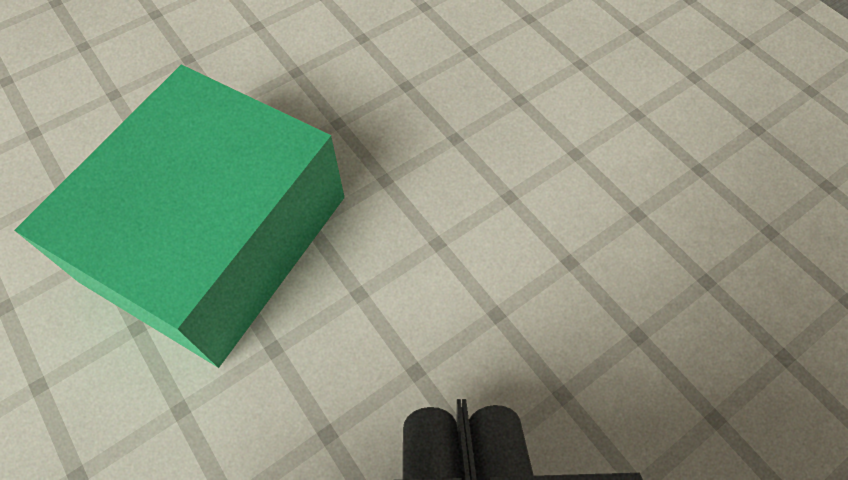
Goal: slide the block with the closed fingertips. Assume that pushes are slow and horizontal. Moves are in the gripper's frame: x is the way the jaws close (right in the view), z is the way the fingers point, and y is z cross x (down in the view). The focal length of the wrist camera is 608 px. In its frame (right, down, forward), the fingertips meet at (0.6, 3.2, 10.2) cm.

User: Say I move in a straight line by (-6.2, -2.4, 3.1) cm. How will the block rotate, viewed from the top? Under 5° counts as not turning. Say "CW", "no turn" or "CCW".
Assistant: CW

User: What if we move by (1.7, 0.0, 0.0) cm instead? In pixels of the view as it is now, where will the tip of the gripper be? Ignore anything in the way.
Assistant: (561, 428)

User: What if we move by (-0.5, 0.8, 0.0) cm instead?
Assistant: (434, 467)

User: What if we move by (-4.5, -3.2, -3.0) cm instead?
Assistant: (32, 404)

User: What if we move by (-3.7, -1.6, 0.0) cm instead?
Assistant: (224, 355)
